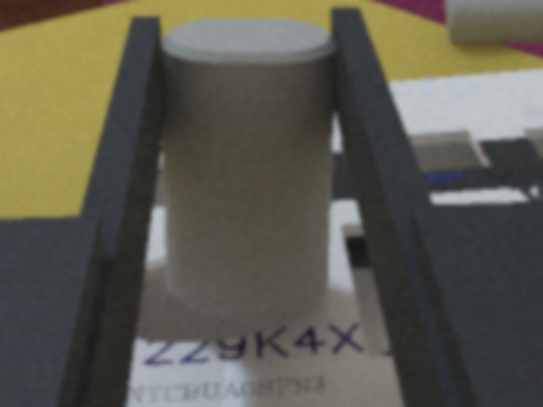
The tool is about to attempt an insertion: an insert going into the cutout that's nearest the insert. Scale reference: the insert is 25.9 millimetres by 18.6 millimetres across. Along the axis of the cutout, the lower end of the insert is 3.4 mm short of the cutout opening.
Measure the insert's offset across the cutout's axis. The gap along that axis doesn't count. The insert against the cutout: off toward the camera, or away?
toward the camera

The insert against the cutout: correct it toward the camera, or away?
away

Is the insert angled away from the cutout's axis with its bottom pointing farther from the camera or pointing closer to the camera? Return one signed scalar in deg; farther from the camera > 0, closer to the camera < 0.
-1

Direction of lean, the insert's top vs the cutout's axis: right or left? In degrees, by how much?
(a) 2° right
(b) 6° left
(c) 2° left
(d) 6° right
d
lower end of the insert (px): (246, 284)
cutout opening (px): (201, 293)
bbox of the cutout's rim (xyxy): [113, 253, 290, 338]
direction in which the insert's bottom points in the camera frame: [0.01, 0.96, 0.27]
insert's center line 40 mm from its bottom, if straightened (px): (221, 51)
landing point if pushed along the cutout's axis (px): (248, 302)
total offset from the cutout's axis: 8.5 mm
